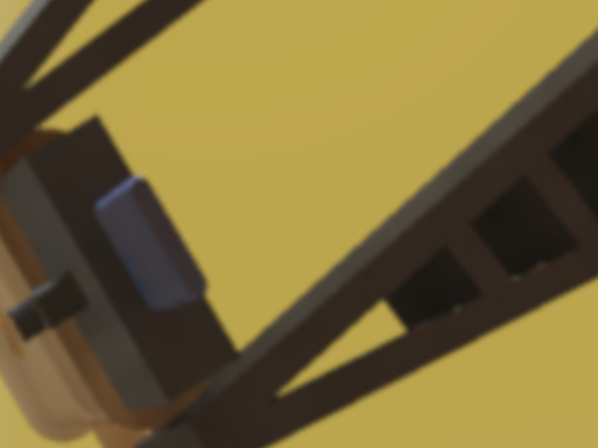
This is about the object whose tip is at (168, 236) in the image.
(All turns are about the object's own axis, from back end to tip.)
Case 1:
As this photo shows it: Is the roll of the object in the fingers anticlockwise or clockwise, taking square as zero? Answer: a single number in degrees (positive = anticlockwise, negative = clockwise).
-7

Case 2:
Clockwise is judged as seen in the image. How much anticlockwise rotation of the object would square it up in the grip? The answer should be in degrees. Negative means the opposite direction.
7

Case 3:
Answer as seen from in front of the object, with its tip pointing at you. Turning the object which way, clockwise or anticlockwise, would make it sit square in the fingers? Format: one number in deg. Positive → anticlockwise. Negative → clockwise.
7

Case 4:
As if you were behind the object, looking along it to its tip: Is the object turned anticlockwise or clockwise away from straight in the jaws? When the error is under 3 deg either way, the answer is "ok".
Anticlockwise
